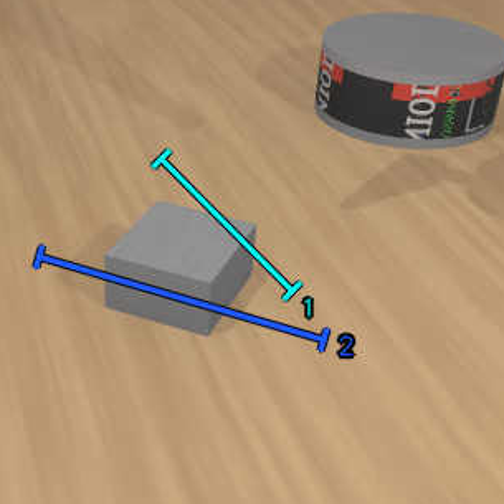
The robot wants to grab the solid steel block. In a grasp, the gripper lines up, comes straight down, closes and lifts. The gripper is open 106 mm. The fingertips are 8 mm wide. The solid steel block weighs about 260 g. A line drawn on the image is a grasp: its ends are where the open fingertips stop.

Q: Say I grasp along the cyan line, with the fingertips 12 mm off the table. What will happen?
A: A finger catches its edge, and pushes it aside.
